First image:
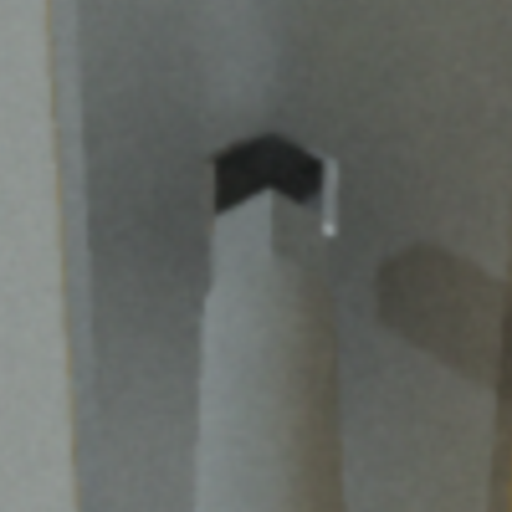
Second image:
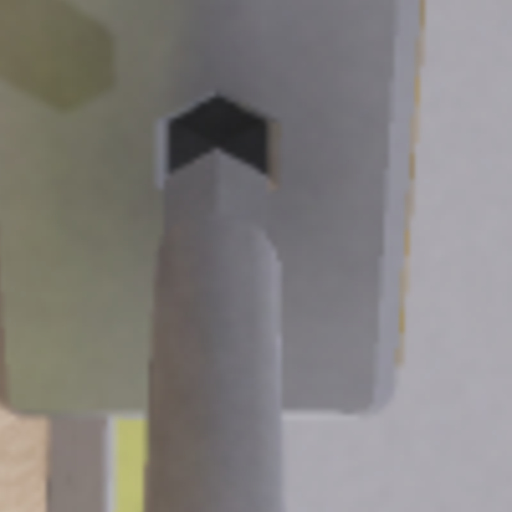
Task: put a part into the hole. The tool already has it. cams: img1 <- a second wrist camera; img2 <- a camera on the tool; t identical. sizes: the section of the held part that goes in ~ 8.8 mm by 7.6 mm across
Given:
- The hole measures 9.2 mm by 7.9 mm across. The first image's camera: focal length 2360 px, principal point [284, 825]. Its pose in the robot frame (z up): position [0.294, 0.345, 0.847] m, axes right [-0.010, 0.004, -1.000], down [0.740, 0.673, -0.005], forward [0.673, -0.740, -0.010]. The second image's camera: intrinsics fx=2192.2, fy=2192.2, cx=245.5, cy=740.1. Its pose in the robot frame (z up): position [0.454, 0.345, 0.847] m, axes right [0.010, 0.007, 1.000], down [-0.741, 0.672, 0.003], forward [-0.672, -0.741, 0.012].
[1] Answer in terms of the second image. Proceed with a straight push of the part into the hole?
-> Yes. It's lined up and straight, so slide it straight in.
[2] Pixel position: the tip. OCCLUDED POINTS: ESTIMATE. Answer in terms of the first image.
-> [269, 243]
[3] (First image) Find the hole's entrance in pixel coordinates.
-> [269, 196]
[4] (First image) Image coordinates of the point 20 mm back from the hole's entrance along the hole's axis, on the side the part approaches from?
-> [269, 341]
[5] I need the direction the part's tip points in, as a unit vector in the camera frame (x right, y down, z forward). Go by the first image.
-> [-0.01, -0.67, 0.74]
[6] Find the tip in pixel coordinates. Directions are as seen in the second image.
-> [217, 199]
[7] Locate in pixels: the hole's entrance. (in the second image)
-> [217, 155]
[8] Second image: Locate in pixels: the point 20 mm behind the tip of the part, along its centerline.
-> [215, 344]
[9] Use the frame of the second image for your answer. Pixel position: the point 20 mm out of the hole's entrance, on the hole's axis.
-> [217, 289]
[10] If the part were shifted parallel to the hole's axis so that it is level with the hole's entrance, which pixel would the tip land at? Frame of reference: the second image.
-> [217, 155]
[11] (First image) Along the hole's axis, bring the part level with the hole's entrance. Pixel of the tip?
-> [270, 195]
